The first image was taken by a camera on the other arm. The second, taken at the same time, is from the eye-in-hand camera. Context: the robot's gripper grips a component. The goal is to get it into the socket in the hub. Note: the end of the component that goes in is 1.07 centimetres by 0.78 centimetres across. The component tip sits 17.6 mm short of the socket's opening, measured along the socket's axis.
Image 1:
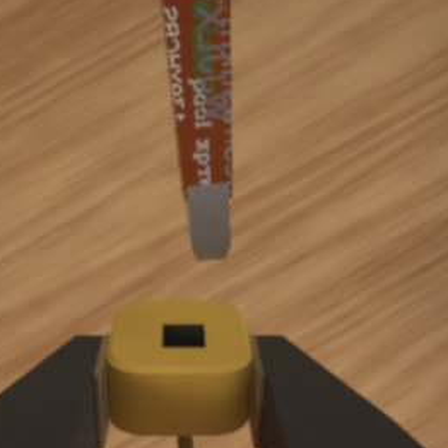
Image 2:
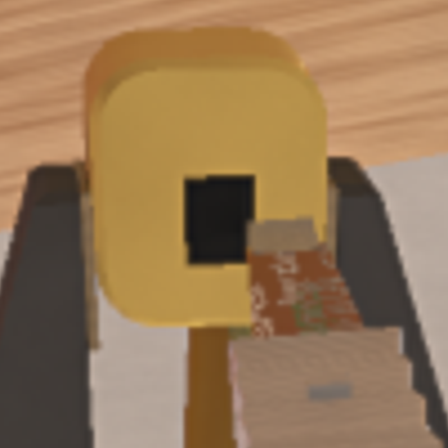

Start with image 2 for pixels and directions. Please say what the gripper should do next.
Swing the component's back end 3° right and 4° away from the camera, pivoting on its leading end. Twist it 4° clockwise, as seen from its back end. Move the component 5.6 mm left. Then push it straight in.
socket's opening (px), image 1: (183, 335)
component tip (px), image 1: (209, 254)
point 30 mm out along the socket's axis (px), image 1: (184, 196)
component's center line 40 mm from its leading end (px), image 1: (196, 39)
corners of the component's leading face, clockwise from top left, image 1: (194, 250), (221, 248), (225, 258), (197, 261)
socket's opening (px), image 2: (219, 221)
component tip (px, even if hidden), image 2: (281, 254)
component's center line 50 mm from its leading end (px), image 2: (317, 412)
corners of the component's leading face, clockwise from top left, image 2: (256, 225), (302, 222), (305, 283), (260, 286)
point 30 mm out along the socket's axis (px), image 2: (251, 306)
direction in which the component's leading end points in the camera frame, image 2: [-0.13, -0.48, 0.87]
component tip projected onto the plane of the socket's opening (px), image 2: (260, 207)
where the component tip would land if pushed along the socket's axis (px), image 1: (208, 332)
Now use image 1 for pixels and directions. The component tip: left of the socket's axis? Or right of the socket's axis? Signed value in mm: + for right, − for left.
+5.3
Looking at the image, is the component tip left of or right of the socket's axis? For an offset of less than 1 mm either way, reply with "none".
right
